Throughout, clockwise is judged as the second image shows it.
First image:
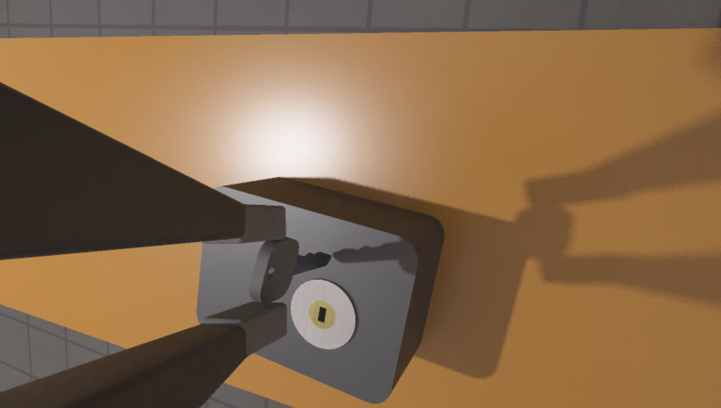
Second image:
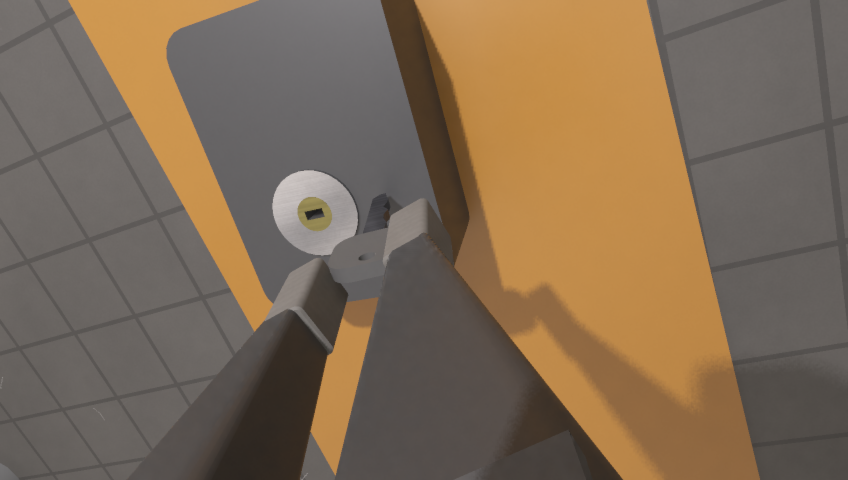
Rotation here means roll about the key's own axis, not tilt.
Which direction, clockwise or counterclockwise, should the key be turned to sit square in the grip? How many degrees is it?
counterclockwise, 16°
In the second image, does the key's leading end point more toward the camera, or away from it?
away
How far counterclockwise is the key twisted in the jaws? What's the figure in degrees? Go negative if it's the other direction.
-16
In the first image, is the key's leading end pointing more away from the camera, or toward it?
away
